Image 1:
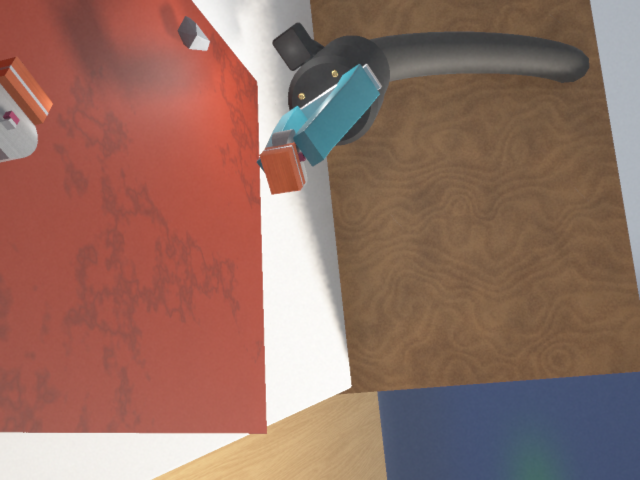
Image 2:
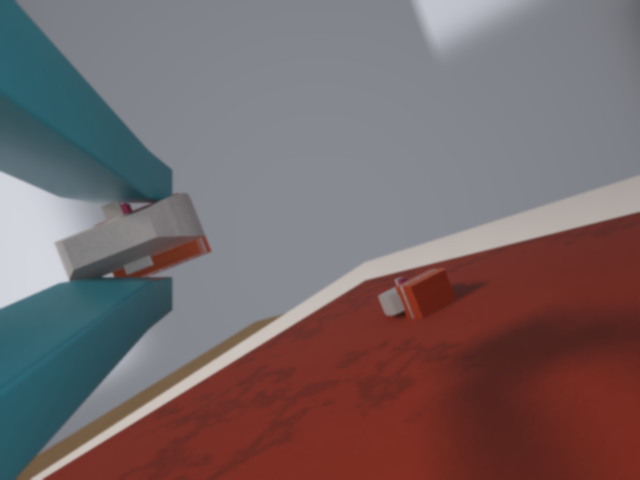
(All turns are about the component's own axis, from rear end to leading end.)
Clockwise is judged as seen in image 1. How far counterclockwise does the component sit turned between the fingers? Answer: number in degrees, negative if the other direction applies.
-22
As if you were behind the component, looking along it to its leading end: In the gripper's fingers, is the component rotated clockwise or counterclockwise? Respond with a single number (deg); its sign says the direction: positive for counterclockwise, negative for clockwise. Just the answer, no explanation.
22
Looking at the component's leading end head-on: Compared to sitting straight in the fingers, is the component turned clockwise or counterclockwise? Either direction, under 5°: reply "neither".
clockwise
